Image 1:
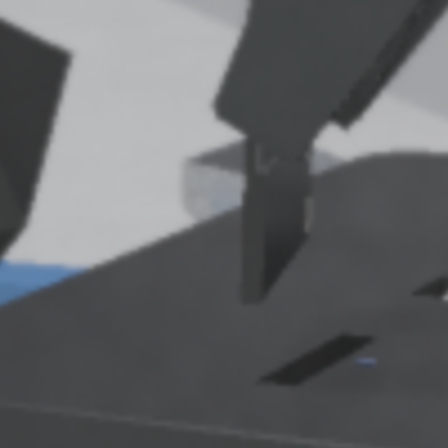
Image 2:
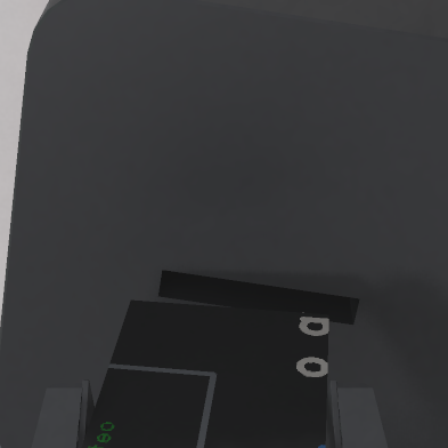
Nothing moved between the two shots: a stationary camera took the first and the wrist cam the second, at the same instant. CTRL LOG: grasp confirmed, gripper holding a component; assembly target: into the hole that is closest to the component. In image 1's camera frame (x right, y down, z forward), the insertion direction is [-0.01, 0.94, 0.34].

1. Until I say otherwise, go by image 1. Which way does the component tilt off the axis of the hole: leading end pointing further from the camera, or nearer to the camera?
Further
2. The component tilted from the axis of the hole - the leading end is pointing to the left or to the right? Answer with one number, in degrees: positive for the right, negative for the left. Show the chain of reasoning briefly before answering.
Leading end at [276, 268]
10 mm back along its center line: [279, 167]
If it were straight, that would be at [282, 165]
The difference has a component of 3.2 px to the left
At about 10.46 px/mm, that's 3.2 / 10.46 = 0.3 mm
Its rear end leans asin(0.3 / 10) = 2° that way, so its leading end points to the right
=> 2
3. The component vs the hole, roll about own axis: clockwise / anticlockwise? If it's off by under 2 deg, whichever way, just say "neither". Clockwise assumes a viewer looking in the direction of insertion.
Anticlockwise
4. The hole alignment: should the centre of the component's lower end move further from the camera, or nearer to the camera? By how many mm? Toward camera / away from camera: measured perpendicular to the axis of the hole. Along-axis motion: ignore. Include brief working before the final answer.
Image 1: leading end at [276, 268], hole at [319, 359]
Image 2: leading end at [228, 313], hole at [258, 297]
Let g be the gap along the axis, d the offset away from image 1's camera, and s the offset to the right in image 1
s ≈ -4.8 mm
In image 1 it looks 8.6 mm out along the axis: 0.98 g + 0.21 d = 8.6
In image 2 it looks -3.6 mm across the axis (right is positive): 0.99 d + 0.13 s = -3.6
Solving: g = 9.4 mm, d = -3.0 mm
=> 3.0 mm further
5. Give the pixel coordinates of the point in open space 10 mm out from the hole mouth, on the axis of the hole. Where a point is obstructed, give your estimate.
[326, 259]
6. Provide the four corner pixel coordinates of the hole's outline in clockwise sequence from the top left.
[255, 381], [341, 333], [380, 337], [295, 386]
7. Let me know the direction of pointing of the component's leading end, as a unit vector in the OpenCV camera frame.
[0.04, 0.91, 0.42]
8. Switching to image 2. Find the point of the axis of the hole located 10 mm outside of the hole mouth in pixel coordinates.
[259, 346]
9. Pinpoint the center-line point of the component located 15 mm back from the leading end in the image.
[214, 396]
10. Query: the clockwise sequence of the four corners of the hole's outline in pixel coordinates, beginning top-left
[162, 269], [359, 298], [353, 325], [158, 296]
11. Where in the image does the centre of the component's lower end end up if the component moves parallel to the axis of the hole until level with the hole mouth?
[229, 269]
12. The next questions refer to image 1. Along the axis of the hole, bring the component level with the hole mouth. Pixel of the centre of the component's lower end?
[270, 363]
